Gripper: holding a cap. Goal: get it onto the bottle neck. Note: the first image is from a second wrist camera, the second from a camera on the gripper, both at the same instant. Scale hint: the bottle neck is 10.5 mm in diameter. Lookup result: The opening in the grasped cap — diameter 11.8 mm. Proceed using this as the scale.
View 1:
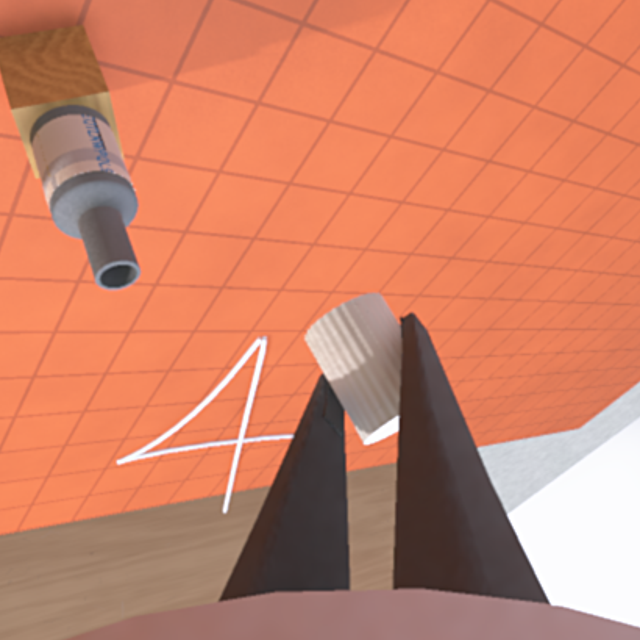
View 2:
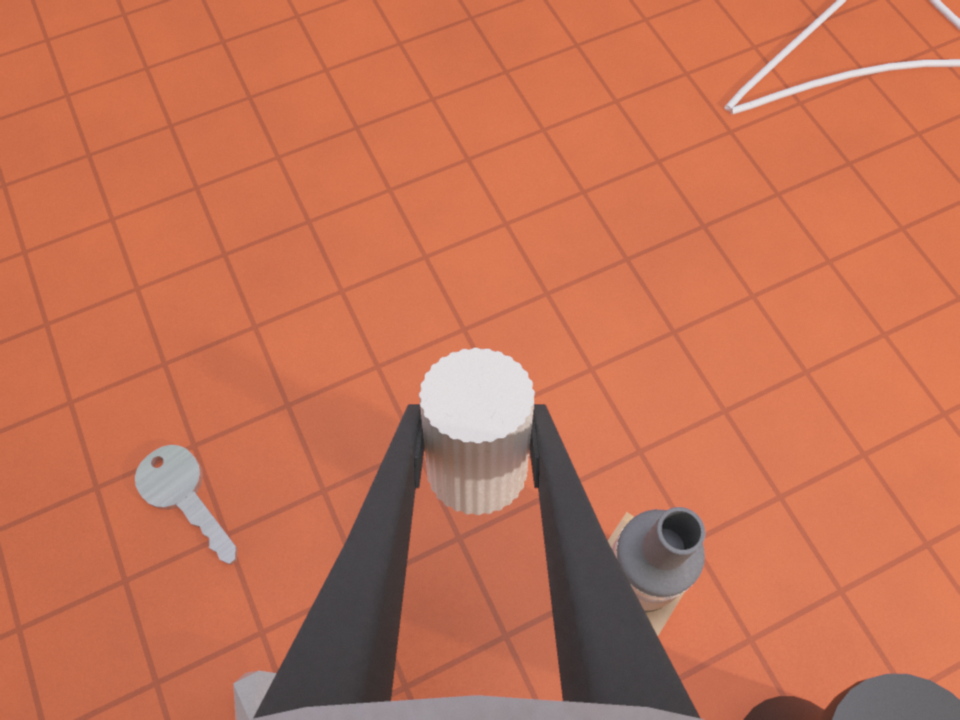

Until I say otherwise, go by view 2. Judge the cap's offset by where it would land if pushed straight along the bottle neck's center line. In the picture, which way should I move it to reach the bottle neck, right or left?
right

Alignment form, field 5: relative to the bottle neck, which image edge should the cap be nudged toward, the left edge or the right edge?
Right edge

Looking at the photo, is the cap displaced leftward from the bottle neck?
Yes

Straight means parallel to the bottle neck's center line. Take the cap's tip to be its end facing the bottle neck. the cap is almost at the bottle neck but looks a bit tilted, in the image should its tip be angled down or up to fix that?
its tip should be angled up.

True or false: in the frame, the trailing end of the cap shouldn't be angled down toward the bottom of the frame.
False
